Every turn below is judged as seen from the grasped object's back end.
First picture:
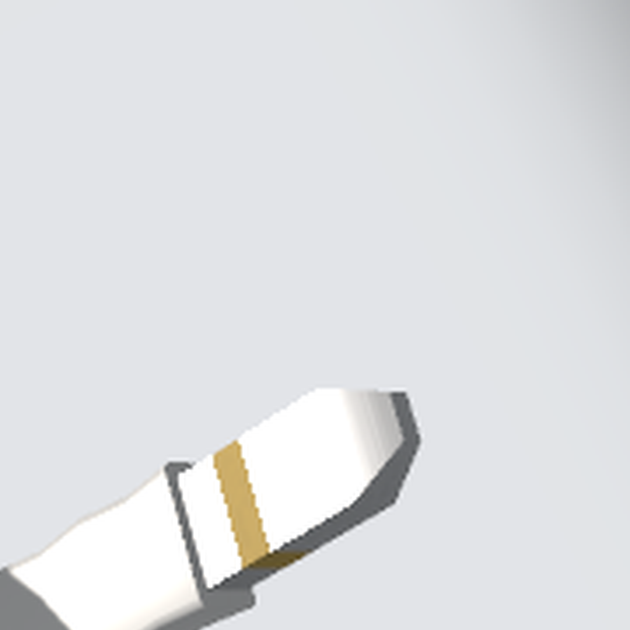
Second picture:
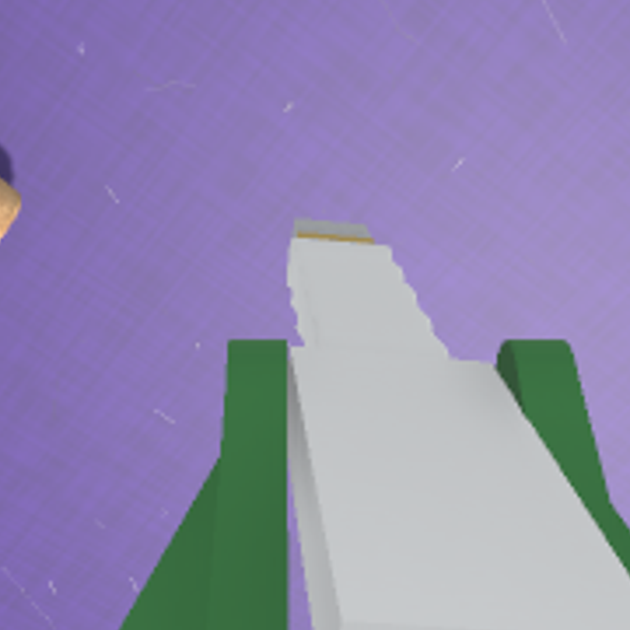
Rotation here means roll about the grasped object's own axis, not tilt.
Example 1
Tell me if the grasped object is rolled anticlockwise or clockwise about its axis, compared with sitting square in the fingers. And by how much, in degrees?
6° clockwise
